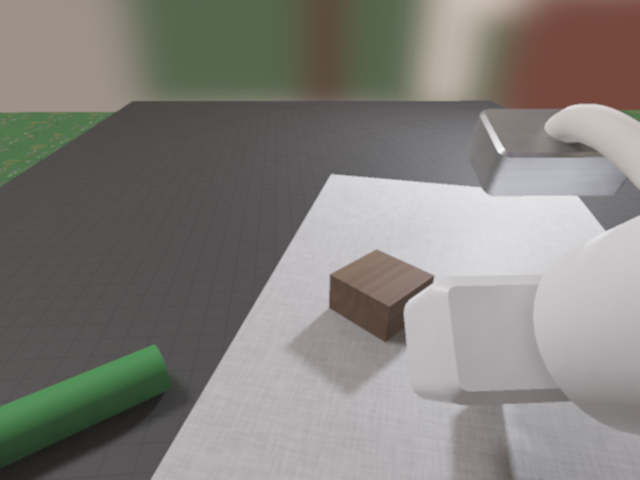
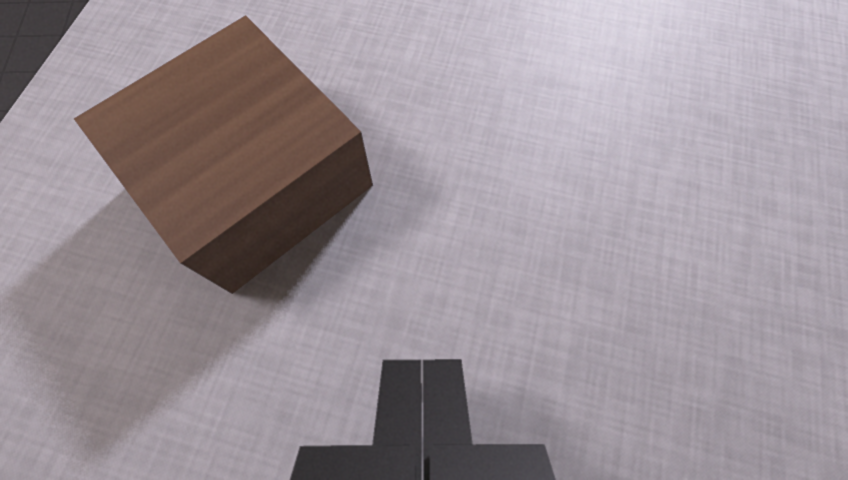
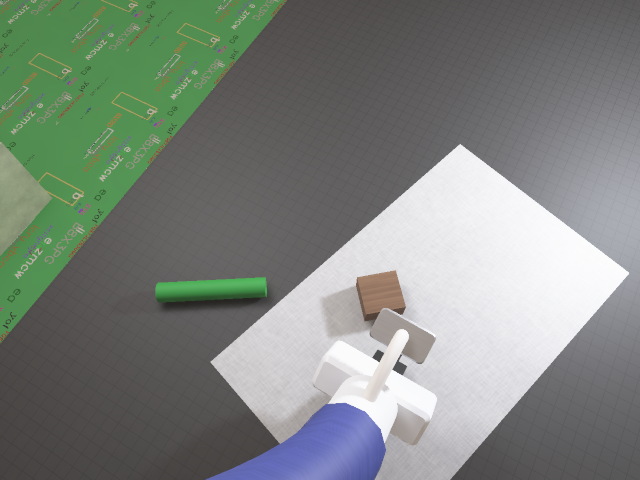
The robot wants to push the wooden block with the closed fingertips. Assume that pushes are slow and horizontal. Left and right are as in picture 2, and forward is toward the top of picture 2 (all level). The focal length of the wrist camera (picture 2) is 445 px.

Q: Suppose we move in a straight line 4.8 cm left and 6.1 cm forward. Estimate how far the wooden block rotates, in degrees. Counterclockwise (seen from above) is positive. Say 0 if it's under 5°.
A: 0
